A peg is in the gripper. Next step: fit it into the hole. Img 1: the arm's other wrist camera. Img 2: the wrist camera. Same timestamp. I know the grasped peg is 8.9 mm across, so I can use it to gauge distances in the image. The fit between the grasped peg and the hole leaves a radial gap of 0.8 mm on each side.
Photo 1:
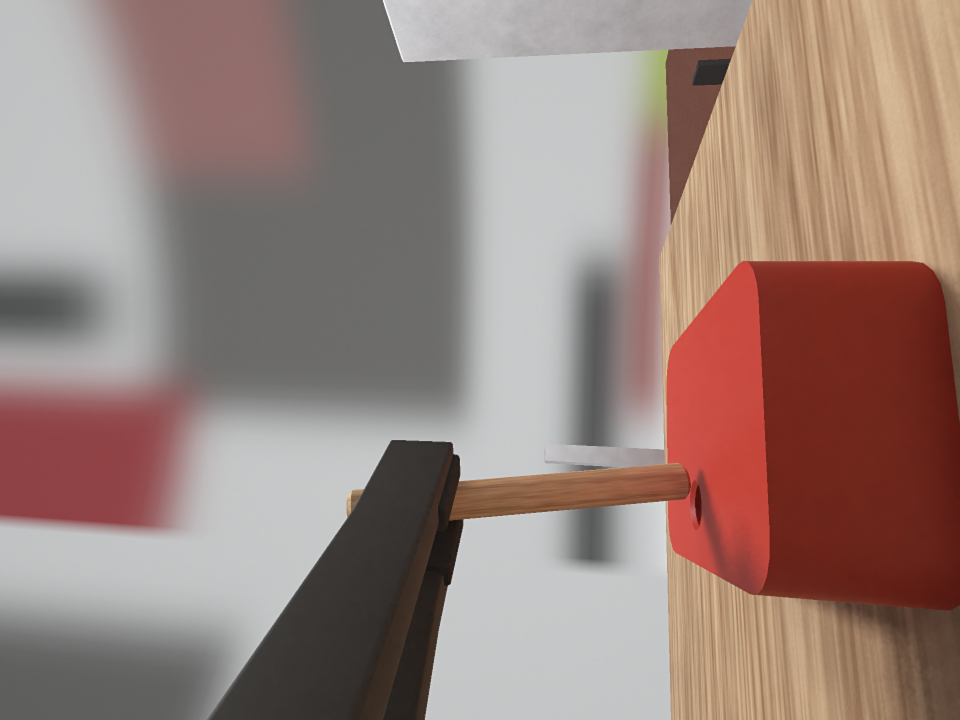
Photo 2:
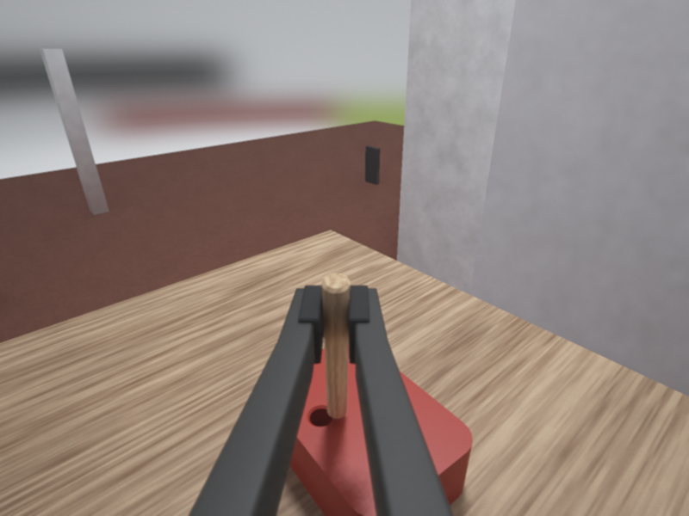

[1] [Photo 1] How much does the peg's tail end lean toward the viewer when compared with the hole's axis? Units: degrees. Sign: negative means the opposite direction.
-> 13

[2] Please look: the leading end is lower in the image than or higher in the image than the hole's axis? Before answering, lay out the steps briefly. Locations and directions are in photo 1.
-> Leading end at [684, 480], hole at [695, 504]
Gap along the axis ≈ 3.6 mm
Pushed straight in, it lands at [699, 481]
Its miss has a component of 23.5 px toward the top of the picture
Scale that way ≈ 4.08 px/mm
Offset = 23.5 / 4.08 = 5.8 mm
Answer: higher

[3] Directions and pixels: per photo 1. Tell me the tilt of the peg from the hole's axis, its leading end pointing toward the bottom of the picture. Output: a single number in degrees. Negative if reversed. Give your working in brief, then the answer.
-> Leading end at [684, 480]
50 mm back along its center line: [485, 498]
If it were straight, that would be at [485, 469]
The difference has a component of 28.0 px toward the bottom of the picture
At about 4.08 px/mm, that's 28.0 / 4.08 = 6.9 mm
Its tail end leans asin(6.9 / 50) = 8° that way, so its leading end points toward the top of the picture
Answer: -8

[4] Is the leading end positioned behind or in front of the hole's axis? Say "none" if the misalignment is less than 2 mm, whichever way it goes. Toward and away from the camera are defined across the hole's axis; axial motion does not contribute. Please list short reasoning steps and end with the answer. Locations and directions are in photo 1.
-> Photo 1: leading end at [684, 480], hole at [695, 504]
Photo 2: leading end at [337, 410], hole at [320, 415]
Let g be the gap along the axis, d the offset away from photo 1's camera, and s the offset downward in photo 1
s ≈ -5.8 mm
In photo 1 it looks 2.5 mm out along the axis: 0.98 g + 0.22 d = 2.5
In photo 2 it looks 7.3 mm across the axis (right is positive): -0.51 d - 0.86 s = 7.3
Solving: g = 3.6 mm, d = -4.5 mm
Answer: in front

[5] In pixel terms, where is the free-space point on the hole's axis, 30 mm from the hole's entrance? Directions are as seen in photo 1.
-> [575, 497]

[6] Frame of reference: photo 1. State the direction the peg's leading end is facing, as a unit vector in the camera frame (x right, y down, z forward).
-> [0.99, -0.06, 0.10]

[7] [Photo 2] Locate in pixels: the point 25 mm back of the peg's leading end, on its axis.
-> [336, 379]

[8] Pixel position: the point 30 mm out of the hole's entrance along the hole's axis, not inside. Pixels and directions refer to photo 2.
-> [318, 364]

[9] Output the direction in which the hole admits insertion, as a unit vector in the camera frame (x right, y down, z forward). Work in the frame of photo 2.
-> [0.00, 0.88, 0.47]

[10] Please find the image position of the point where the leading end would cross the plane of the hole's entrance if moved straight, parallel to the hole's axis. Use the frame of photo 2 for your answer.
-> [337, 416]
